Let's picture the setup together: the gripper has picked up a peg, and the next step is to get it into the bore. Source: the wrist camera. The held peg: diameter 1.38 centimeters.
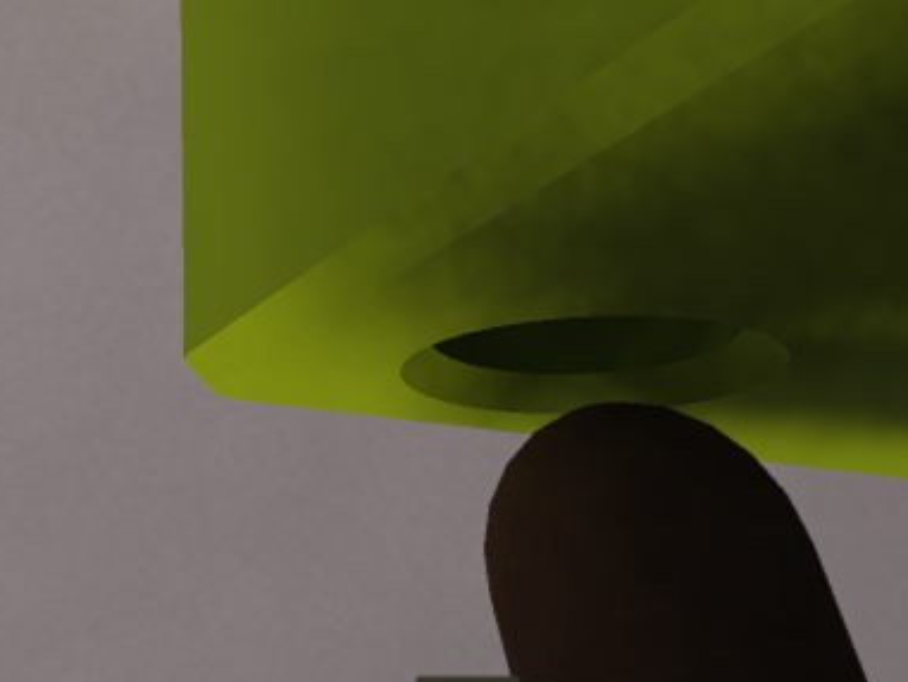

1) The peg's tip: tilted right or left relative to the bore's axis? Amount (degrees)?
Left, 8 degrees
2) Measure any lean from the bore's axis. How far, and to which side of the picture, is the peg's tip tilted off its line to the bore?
8° to the left
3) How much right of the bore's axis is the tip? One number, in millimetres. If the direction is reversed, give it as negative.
0.0
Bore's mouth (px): (588, 370)
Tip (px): (595, 409)
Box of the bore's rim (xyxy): [435, 326, 751, 406]
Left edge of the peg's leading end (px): (565, 415)
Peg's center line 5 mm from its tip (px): (633, 527)
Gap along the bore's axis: 1.7 mm
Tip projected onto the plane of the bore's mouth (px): (588, 371)
